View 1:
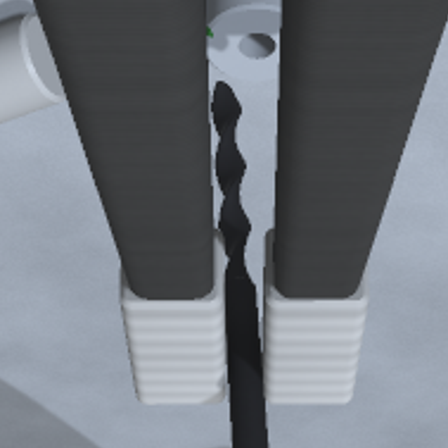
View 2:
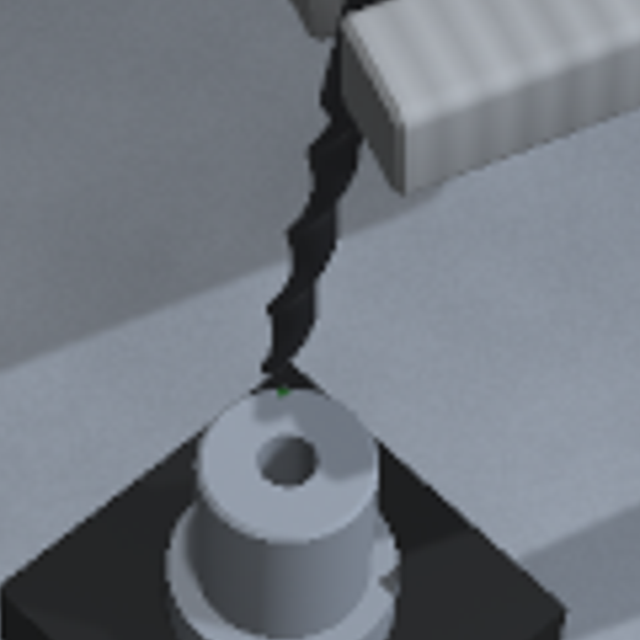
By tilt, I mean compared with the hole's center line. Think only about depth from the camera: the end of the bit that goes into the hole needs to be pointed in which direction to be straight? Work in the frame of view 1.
Toward the camera
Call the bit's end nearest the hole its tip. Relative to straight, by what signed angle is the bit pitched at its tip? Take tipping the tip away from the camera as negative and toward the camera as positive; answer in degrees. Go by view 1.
-6°
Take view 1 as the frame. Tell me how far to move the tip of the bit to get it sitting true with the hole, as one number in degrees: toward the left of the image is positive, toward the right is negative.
-3°
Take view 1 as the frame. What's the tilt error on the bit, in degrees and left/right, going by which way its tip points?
3° left
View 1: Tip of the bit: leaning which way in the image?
Left
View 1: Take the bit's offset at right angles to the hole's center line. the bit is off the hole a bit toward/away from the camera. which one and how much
toward, 1 mm
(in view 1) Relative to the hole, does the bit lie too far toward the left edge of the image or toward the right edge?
It lies too far toward the left edge.
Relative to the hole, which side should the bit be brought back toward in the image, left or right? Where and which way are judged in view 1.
Right
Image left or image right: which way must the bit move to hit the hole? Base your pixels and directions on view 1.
Image right
